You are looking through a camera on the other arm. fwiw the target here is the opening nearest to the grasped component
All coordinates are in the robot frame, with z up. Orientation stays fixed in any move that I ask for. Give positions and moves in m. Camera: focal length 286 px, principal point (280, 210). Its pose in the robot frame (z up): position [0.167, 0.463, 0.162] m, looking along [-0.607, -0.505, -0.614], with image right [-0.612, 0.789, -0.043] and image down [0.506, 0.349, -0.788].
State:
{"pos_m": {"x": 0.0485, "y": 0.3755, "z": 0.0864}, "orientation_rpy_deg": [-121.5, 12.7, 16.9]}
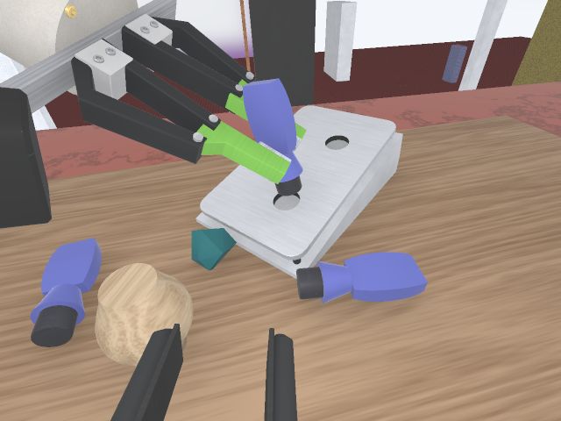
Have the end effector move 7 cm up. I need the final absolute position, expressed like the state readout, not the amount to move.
{"x": 0.0485, "y": 0.3755, "z": 0.1564}

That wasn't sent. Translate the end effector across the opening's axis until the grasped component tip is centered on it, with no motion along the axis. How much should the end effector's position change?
{"x": 0.0011, "y": -0.0040, "z": -0.0003}
